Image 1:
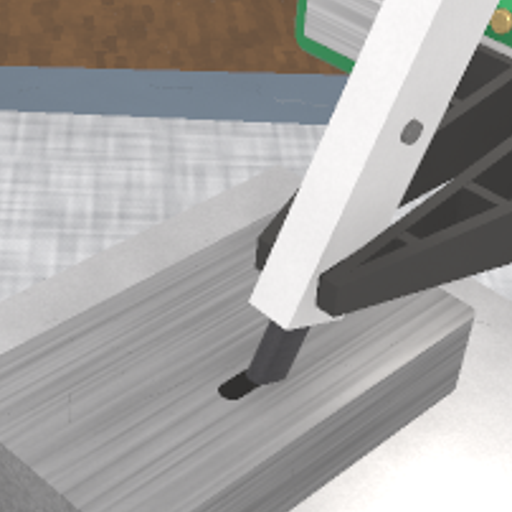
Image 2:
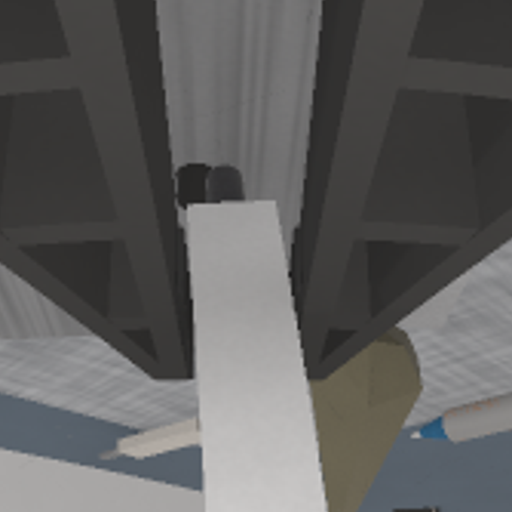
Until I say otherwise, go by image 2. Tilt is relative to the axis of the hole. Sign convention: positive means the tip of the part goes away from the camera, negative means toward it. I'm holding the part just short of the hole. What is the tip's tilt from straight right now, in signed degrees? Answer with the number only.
21
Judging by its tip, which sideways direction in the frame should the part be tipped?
Right
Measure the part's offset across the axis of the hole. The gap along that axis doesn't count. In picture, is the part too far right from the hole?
Yes
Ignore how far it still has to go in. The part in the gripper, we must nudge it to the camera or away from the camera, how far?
Away from the camera, 2.1 mm.
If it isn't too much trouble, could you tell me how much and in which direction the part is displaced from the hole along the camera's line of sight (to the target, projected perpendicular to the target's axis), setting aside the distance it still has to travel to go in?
2.1 mm toward the camera
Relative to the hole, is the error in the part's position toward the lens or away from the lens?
Toward the lens
